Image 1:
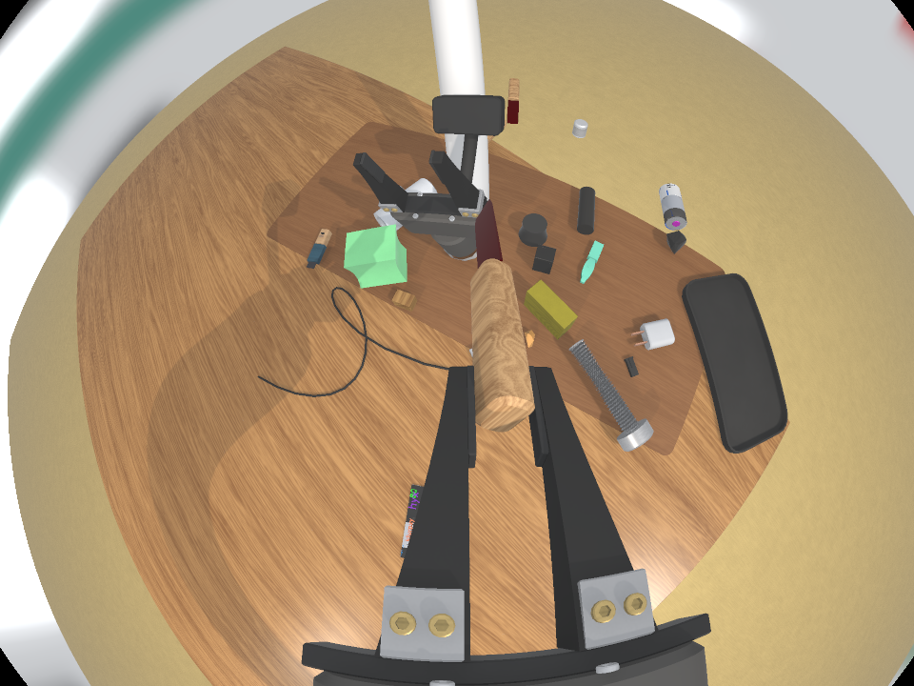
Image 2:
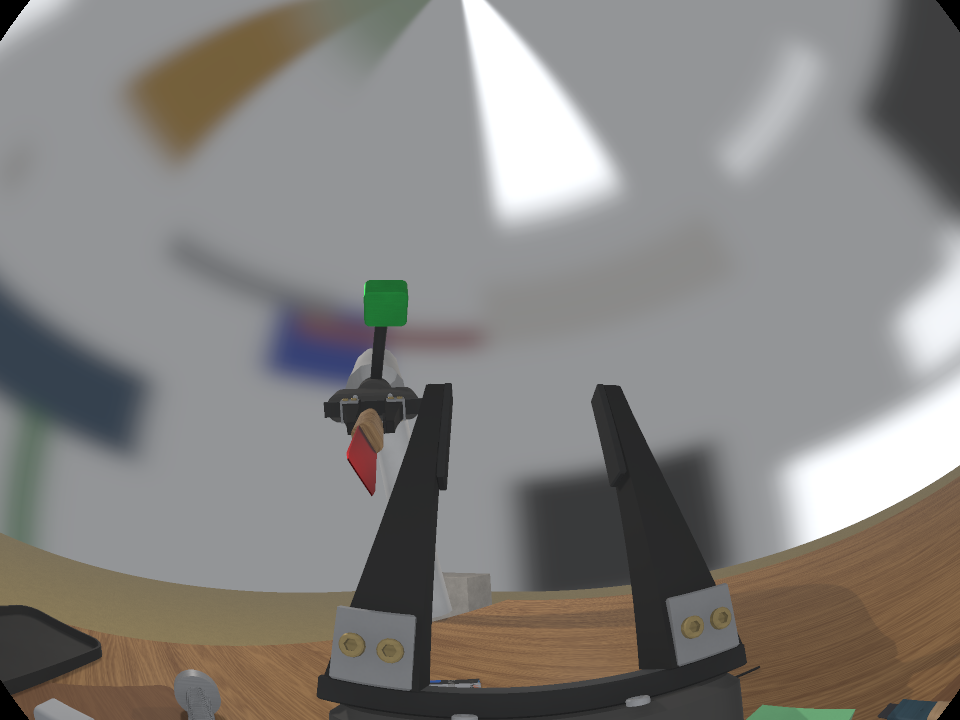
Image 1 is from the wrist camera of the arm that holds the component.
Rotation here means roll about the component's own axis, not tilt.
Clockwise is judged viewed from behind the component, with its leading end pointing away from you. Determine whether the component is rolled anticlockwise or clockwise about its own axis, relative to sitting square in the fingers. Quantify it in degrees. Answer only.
27° clockwise
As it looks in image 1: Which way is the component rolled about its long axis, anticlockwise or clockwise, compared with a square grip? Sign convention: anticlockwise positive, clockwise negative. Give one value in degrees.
-27
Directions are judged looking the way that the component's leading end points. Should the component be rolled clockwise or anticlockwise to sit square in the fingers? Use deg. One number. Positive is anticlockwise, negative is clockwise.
27
